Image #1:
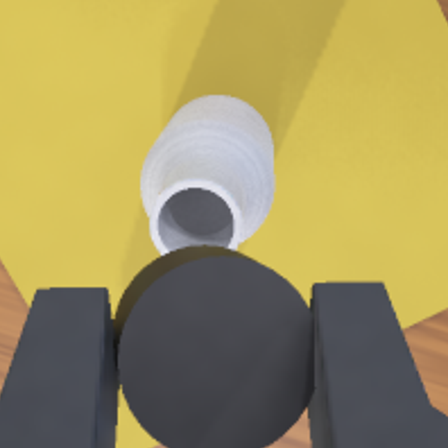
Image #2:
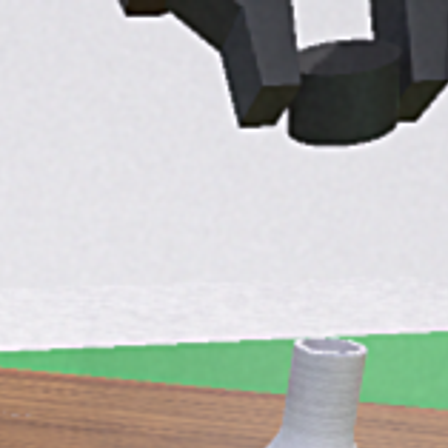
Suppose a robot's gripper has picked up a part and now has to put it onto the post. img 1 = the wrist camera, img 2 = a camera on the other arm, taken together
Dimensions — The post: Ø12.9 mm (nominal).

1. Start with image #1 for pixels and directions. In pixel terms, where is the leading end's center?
(202,335)
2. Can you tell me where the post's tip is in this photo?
(195,225)
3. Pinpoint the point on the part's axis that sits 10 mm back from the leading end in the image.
(218,355)
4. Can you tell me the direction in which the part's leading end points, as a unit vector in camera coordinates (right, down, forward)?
[-0.16, -0.03, 0.99]
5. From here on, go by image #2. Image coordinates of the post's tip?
(330,345)
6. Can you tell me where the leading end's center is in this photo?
(341,128)
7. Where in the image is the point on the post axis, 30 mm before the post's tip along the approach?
(358,166)
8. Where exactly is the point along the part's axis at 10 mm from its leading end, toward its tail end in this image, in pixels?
(342,65)
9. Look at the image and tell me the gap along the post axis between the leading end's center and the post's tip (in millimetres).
35.7 mm
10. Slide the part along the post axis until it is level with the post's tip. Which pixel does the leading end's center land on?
(309,342)
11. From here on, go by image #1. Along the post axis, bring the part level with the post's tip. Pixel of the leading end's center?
(220,238)
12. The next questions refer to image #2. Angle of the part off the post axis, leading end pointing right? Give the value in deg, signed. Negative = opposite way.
8
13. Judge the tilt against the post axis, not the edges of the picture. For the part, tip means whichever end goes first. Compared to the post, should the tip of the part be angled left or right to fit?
Left.
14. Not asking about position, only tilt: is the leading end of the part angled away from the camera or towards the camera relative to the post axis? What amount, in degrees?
away, 14°
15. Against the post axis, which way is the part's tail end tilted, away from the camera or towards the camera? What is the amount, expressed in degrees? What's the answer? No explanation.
towards, 14°
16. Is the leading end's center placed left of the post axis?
yes
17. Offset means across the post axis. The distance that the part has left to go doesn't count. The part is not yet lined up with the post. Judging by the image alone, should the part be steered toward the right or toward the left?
Toward the right
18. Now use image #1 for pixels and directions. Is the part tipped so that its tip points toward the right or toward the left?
Its tip points toward the left.
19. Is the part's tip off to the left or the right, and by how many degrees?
The left, 9°
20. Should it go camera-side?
Yes.
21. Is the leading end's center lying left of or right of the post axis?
right
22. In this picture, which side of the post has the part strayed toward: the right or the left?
It has strayed toward the right.
